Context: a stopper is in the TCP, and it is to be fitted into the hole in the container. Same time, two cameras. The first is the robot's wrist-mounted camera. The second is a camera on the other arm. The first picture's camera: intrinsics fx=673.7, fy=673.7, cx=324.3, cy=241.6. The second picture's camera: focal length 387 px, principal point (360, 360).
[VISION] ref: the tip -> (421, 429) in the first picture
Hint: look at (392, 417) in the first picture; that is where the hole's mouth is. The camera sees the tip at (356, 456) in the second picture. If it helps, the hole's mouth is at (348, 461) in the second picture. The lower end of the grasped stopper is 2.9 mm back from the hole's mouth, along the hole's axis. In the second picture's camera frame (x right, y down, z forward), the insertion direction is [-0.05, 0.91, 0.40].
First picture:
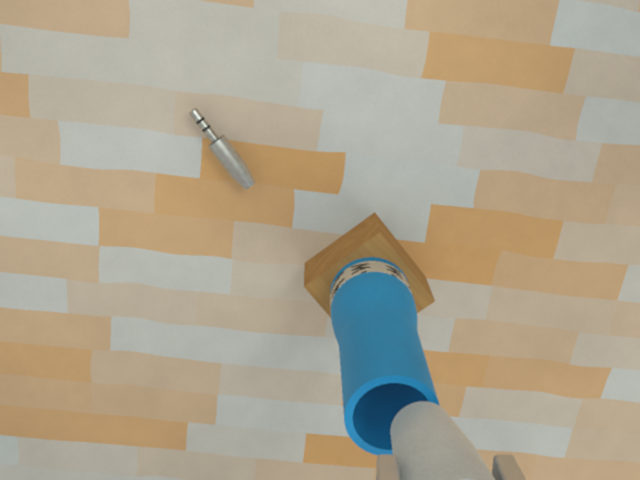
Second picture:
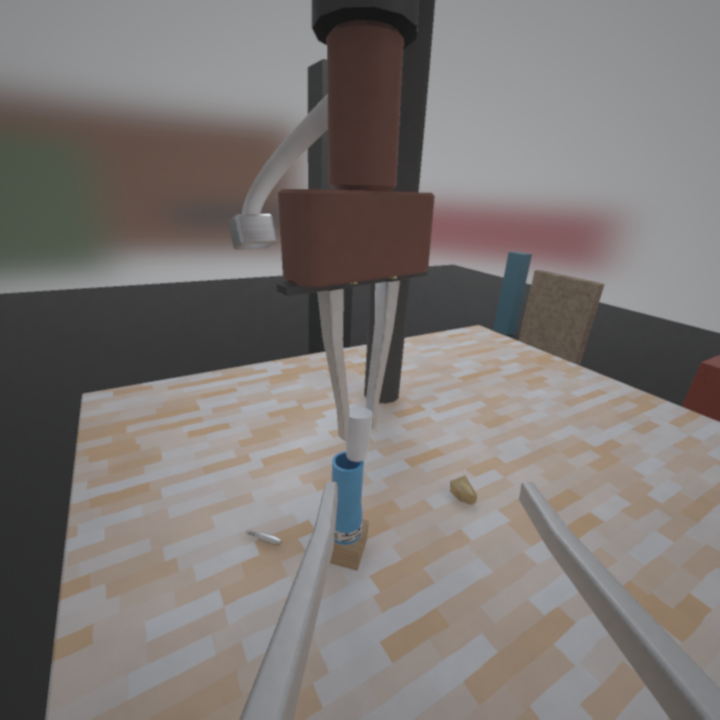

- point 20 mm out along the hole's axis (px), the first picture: (401, 466)
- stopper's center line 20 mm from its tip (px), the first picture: (439, 473)
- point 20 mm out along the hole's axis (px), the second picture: (349, 440)
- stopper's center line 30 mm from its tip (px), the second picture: (358, 422)
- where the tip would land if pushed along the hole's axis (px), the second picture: (356, 458)
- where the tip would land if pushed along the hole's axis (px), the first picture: (419, 422)
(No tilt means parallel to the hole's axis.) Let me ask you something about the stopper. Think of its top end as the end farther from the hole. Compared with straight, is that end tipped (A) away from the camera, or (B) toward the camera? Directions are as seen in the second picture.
A
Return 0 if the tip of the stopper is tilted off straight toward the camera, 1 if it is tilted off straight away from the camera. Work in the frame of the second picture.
0
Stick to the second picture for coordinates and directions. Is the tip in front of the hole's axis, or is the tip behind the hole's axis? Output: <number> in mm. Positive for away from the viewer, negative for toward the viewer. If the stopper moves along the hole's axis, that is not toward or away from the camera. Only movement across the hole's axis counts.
3.1
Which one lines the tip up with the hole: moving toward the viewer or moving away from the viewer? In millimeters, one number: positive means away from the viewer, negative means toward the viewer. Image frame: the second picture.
-3.1
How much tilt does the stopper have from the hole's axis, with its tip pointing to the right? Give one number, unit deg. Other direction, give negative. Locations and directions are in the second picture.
1
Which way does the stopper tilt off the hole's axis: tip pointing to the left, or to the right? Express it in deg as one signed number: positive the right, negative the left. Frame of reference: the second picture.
1
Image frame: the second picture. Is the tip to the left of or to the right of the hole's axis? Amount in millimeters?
right, 6.9 mm
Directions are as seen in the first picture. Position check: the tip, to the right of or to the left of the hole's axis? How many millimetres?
right, 6.8 mm
